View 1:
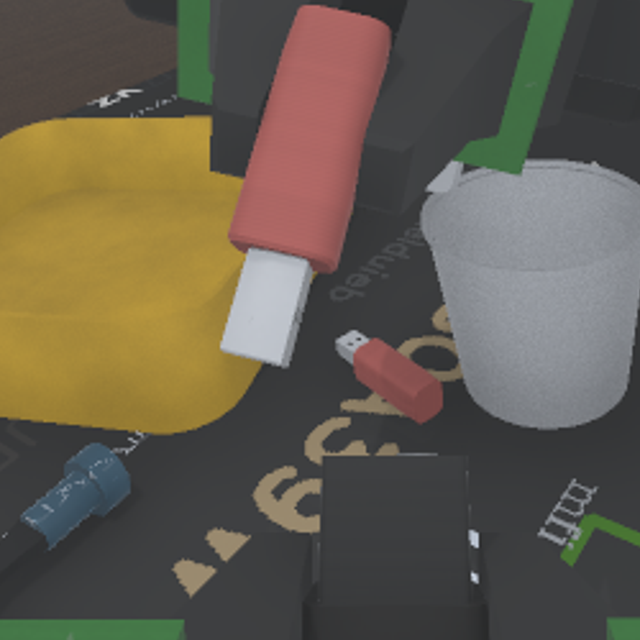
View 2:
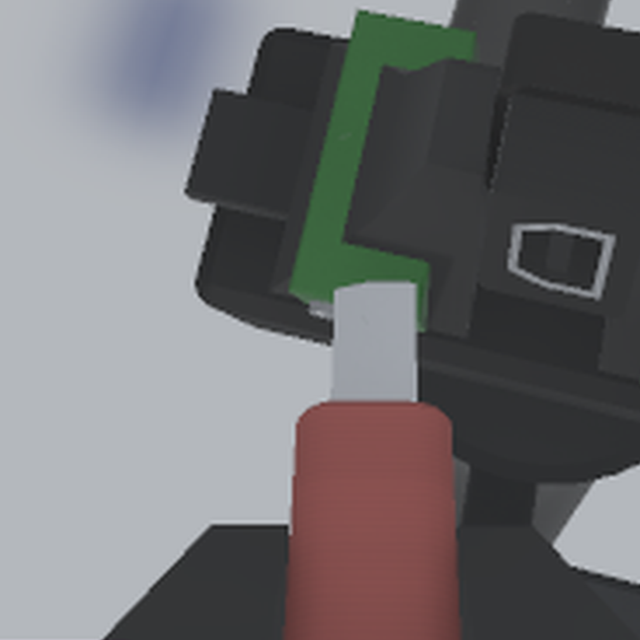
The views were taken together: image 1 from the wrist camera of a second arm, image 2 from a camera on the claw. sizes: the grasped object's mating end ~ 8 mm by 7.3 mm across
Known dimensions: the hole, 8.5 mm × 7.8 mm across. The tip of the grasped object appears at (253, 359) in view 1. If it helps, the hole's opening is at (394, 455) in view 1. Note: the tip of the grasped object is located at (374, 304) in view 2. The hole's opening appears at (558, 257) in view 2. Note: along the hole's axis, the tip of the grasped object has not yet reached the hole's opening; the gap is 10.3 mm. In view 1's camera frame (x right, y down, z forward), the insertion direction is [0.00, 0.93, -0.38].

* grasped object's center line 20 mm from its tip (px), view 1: (299, 194)
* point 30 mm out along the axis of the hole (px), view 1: (392, 190)
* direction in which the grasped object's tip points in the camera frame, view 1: [-0.23, 0.92, -0.33]
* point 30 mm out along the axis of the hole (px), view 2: (513, 574)
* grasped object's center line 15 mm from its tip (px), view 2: (373, 468)
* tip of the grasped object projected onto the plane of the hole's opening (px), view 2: (399, 215)
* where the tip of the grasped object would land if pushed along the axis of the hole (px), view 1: (248, 456)
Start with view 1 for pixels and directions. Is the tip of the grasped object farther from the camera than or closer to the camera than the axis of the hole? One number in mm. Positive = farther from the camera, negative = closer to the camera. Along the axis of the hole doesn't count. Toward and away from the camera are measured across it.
2.3
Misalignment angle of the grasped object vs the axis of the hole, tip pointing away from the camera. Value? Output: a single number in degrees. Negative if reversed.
4
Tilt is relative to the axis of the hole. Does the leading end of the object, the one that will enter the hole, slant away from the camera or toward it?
away
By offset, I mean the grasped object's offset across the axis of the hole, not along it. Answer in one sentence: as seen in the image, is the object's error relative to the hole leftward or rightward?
Its error is leftward.
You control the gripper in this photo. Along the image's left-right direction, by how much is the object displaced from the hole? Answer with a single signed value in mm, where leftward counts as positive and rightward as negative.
+16.0 mm
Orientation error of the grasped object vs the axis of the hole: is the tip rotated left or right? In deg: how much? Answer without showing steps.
13° left
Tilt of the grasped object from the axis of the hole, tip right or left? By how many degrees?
13° left
